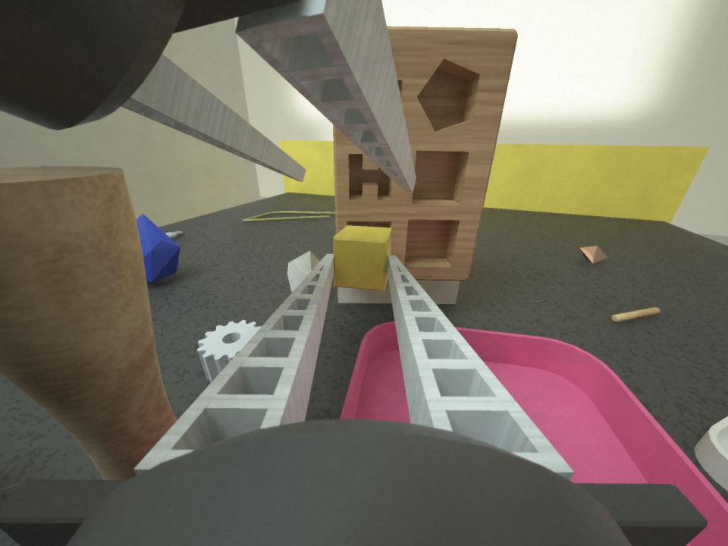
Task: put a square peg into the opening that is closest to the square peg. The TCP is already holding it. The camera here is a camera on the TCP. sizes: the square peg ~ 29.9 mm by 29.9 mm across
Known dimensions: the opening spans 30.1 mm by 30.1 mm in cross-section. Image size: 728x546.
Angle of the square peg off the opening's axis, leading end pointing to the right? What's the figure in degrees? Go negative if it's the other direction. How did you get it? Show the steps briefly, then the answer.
Leading end at (368, 248)
30 mm back along its center line: (361, 261)
If it were straight, that would be at (369, 265)
The difference has a component of 8.4 px to the left
At about 1.71 px/mm, that's 8.4 / 1.71 = 4.9 mm
Its tail end leans asin(4.9 / 30) = 9° that way, so its leading end points to the right
So: 9
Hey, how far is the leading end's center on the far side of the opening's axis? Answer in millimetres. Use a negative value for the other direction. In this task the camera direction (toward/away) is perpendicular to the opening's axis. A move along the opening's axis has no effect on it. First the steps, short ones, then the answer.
Leading end at (368, 248), opening at (368, 243)
Gap along the axis ≈ 9.6 mm
Pushed straight in, it lands at (368, 243)
Its miss has a component of 0.1 px further from the camera
Scale that way ≈ 1.32 px/mm
Offset = 0.1 / 1.32 = 0.1 mm
So: 0.1
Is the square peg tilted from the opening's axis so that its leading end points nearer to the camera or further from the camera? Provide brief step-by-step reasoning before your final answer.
Leading end at (368, 248)
30 mm back along its center line: (361, 261)
If it were straight, that would be at (369, 265)
The difference has a component of 4.6 px nearer to the camera
At about 1.57 px/mm, that's 4.6 / 1.57 = 2.9 mm
Its tail end leans asin(2.9 / 30) = 6° that way, so its leading end points further from the camera
So: further
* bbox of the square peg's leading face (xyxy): [349, 227, 390, 268]
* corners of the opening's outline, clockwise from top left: (347, 222), (390, 223), (388, 262), (347, 262)
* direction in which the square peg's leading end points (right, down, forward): [0.17, -0.34, 0.92]
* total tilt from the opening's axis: 11 deg
